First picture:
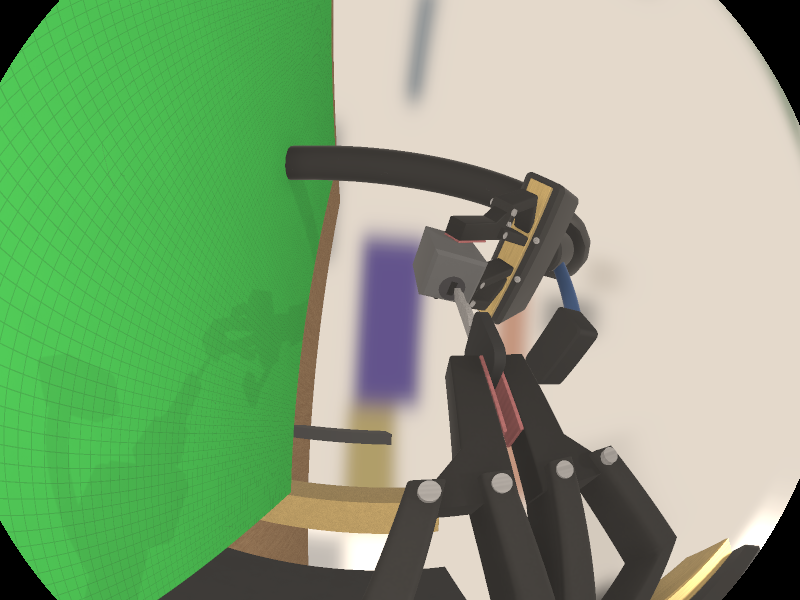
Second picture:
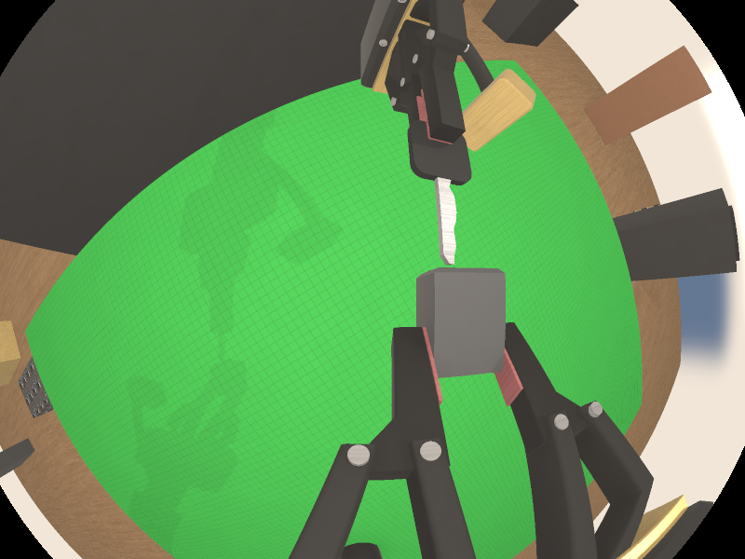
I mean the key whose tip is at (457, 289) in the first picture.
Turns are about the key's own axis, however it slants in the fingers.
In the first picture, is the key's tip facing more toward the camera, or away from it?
Away
